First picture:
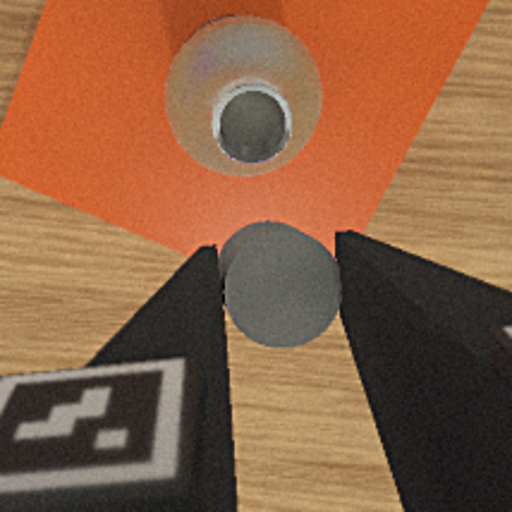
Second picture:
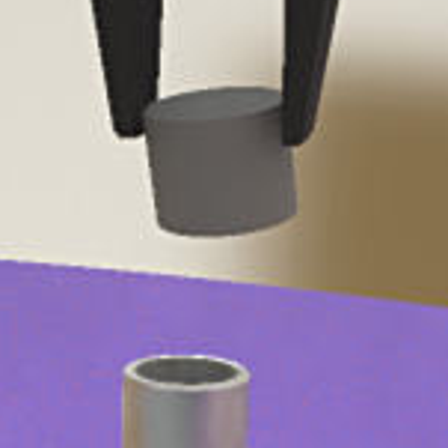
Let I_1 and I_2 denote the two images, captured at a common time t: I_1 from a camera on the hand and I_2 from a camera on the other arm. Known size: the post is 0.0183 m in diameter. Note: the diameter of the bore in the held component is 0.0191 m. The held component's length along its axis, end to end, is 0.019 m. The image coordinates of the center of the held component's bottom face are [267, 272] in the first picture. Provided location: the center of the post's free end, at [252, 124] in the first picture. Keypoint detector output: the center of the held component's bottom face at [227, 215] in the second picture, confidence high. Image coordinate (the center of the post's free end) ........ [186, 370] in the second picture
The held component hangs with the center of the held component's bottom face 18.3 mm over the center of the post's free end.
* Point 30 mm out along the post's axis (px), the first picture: [261, 149]
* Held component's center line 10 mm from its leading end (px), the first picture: [275, 281]
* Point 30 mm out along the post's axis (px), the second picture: [191, 161]
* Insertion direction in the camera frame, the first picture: [0.02, -0.31, 0.95]
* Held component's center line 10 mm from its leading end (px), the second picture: [220, 155]
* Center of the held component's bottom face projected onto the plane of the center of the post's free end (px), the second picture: [224, 325]
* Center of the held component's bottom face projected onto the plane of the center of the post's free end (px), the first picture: [261, 245]

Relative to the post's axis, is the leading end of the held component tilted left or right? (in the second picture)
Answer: Right

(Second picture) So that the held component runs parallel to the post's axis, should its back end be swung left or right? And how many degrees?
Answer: 8° right

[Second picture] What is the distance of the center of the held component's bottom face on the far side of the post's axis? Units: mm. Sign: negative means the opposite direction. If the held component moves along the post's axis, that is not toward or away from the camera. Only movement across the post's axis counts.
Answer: 28.5

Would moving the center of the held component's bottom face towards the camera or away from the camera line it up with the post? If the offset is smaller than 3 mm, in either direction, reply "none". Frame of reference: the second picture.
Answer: Towards

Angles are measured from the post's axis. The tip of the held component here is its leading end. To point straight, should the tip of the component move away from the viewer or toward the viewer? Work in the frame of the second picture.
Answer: toward

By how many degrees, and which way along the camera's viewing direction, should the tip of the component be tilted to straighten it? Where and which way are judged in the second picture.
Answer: 9° toward the camera

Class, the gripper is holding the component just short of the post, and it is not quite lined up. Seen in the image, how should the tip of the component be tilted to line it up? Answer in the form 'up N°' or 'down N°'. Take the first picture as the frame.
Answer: up 10°

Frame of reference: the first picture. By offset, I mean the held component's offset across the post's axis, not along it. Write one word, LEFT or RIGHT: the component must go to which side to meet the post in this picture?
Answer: LEFT

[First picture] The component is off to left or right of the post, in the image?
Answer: Right
